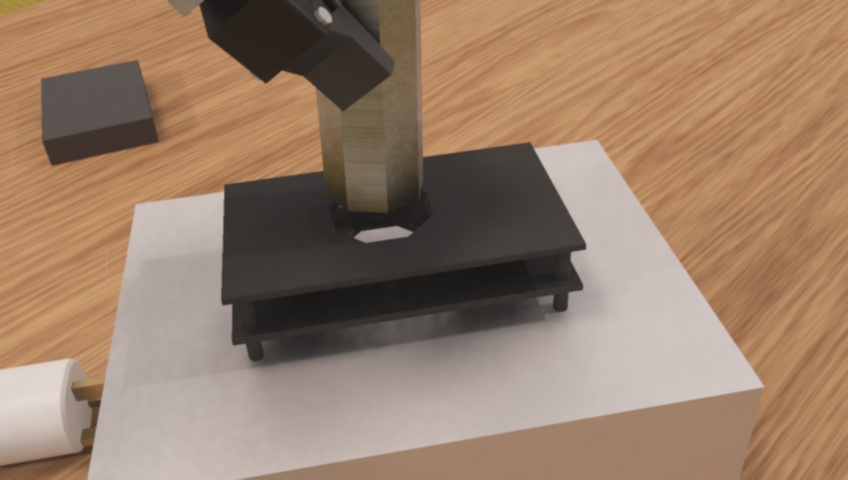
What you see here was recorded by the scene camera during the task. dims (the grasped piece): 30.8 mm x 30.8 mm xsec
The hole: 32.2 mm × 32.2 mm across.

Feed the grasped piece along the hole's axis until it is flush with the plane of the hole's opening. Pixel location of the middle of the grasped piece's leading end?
(377, 210)
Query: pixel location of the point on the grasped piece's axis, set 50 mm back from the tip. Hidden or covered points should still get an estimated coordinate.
(367, 42)
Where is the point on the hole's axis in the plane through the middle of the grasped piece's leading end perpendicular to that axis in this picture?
(378, 186)
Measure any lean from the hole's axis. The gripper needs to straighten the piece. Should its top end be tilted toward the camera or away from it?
toward
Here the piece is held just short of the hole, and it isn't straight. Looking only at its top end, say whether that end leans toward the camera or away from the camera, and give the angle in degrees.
Away from the camera, 2°
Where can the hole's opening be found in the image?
(380, 210)
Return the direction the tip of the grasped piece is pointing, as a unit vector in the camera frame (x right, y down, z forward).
[0.01, 0.82, 0.57]
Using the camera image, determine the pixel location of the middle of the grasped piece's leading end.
(375, 186)
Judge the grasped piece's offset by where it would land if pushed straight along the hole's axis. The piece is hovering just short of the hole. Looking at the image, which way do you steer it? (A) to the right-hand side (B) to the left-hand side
A
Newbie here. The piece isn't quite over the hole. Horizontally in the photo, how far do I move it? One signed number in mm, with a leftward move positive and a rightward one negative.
-1.0 mm
